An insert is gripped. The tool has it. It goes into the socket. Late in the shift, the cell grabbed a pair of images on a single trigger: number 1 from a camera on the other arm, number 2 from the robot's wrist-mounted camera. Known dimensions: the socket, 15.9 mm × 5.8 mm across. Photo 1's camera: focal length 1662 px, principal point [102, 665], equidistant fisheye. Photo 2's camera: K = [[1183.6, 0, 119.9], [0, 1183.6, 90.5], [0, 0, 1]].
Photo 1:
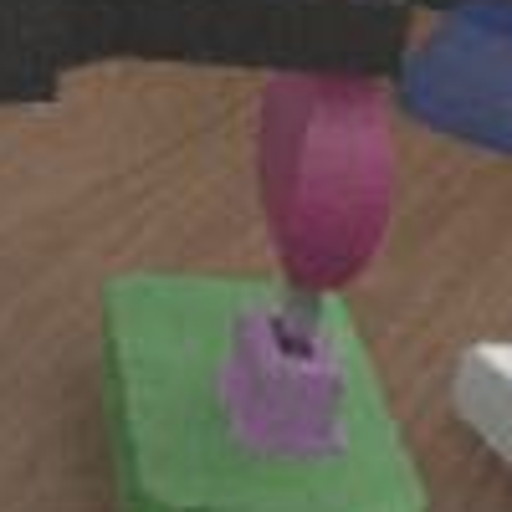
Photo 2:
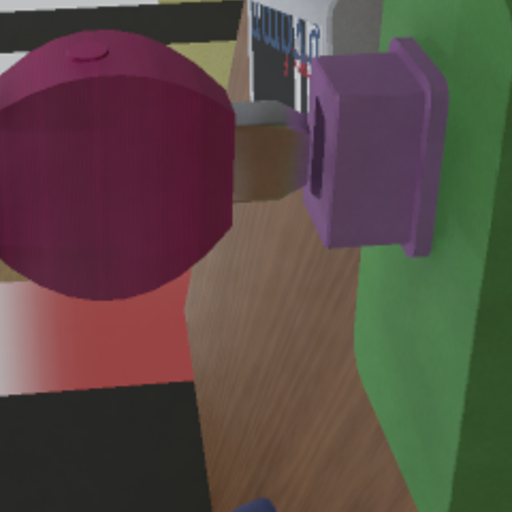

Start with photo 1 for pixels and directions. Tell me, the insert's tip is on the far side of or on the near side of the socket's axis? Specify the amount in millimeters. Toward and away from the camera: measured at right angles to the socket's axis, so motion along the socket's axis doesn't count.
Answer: 0.0 mm
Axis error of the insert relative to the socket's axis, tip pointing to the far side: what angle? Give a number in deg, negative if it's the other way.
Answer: 0
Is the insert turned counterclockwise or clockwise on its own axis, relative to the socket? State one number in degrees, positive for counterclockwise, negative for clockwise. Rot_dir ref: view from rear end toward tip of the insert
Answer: 0
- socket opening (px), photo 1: [291, 336]
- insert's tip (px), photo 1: [293, 327]
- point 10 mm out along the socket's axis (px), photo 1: [300, 281]
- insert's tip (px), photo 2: [305, 153]
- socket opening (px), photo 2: [318, 152]
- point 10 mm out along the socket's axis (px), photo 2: [248, 157]
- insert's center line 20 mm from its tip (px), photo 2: [165, 162]
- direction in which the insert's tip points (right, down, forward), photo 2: [0.99, -0.06, 0.09]
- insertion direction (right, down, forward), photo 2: [0.99, -0.06, 0.09]
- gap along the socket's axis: 1.8 mm
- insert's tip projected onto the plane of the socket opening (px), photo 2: [318, 152]
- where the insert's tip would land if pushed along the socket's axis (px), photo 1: [291, 336]
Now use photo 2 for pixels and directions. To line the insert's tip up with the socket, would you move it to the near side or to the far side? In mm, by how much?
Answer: 0.0 mm
